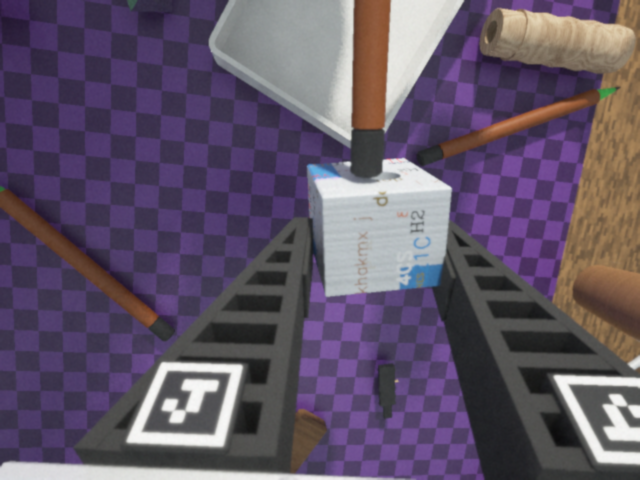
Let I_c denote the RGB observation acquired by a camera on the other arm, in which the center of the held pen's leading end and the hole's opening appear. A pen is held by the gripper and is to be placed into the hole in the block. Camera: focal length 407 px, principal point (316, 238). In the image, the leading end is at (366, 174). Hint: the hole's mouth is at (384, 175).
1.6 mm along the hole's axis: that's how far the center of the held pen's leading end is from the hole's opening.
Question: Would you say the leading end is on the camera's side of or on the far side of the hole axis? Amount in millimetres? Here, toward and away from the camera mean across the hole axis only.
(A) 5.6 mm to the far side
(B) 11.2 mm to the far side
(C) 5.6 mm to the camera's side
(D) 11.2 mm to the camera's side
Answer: C
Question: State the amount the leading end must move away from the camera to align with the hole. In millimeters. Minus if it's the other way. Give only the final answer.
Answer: 5.6
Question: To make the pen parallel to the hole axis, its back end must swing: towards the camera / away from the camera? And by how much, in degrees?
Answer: 1 degree towards
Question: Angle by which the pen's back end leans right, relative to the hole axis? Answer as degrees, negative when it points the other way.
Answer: 1
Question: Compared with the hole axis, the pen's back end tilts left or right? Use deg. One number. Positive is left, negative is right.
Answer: -1
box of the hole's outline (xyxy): [367, 171, 401, 179]
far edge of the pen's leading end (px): (366, 172)
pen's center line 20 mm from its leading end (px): (368, 97)
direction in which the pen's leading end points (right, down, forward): [0.01, 0.92, 0.38]
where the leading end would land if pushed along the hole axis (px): (366, 180)
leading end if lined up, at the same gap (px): (384, 170)
